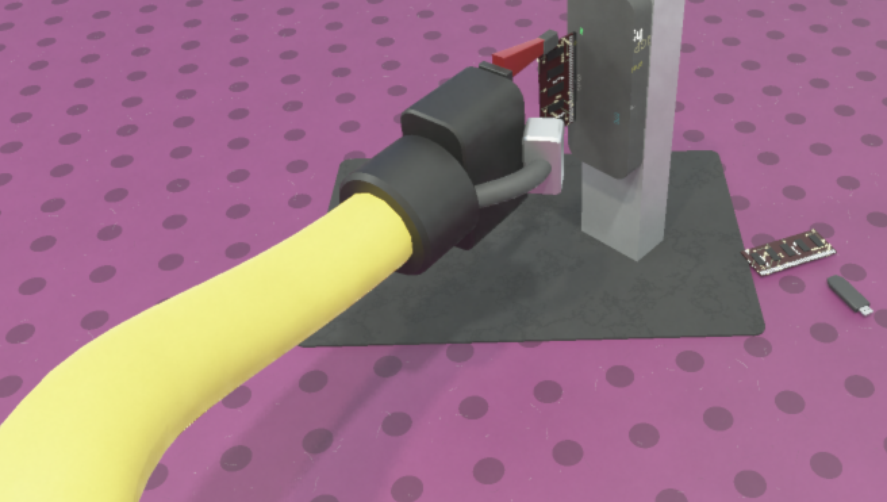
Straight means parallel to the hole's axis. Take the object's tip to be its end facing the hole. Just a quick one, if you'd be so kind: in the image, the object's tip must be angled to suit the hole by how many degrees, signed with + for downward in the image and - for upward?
-3.6°
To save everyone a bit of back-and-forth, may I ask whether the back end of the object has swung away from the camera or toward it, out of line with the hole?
Away
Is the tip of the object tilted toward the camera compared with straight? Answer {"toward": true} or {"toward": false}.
{"toward": true}
